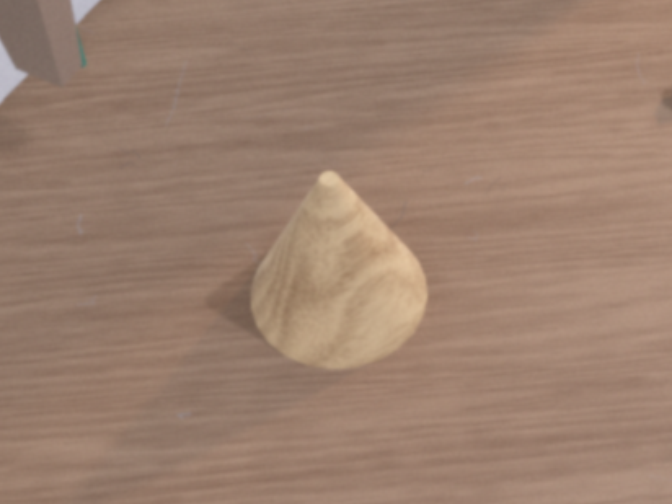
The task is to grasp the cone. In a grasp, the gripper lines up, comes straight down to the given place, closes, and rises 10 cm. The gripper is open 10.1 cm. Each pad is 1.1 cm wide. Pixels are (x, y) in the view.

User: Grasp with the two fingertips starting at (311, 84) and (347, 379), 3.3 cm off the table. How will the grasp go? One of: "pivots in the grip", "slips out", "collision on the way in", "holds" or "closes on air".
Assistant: holds
